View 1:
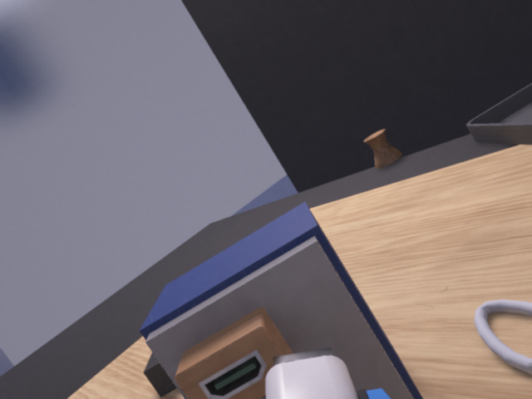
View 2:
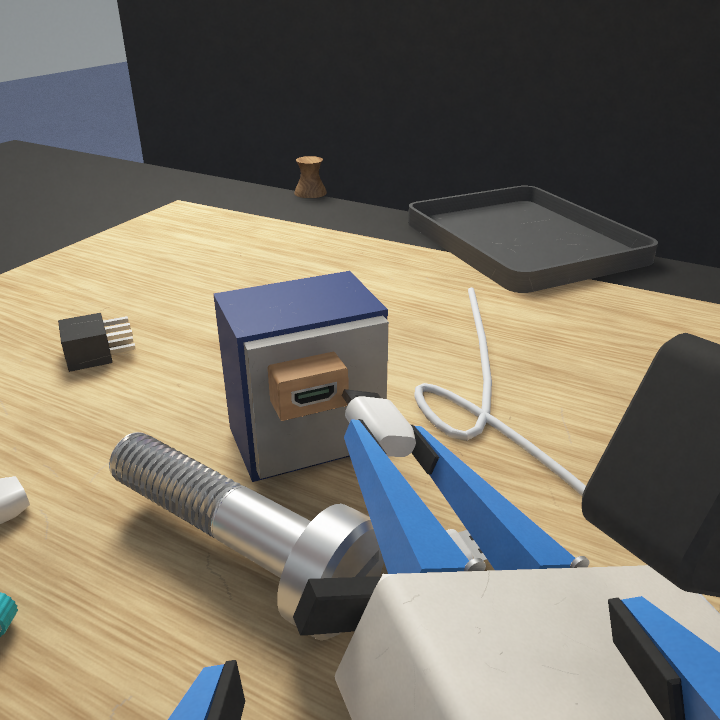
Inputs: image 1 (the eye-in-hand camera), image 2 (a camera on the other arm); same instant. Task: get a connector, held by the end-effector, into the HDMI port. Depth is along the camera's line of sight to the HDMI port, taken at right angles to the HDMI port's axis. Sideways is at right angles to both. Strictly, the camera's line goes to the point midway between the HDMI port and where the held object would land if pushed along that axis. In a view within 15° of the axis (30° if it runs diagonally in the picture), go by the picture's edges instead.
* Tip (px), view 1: (303, 360)
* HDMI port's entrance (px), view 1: (235, 378)
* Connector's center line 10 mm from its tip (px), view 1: (307, 382)
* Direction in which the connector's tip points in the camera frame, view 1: [-0.02, -0.16, 0.99]
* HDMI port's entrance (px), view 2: (314, 395)
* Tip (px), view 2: (358, 396)
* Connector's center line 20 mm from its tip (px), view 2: (382, 427)
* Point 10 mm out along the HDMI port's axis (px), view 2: (324, 410)
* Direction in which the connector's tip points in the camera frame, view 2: [-0.39, -0.48, 0.79]
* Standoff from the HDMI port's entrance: 0.2 mm
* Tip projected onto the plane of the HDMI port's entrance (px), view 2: (358, 395)
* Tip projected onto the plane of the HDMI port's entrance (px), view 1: (303, 359)
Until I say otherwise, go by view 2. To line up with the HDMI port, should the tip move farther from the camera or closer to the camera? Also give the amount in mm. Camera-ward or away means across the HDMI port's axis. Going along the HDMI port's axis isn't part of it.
11.5 mm closer
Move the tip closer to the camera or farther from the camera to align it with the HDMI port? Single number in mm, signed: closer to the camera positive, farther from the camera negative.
+11.5
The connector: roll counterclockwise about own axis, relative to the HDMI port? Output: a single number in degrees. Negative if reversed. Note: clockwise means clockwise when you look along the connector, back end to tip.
-21.6
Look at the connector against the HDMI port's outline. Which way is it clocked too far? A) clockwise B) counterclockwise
A
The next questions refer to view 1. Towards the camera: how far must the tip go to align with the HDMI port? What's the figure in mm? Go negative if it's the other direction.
-4.2
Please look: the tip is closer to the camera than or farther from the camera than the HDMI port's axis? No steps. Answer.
Closer
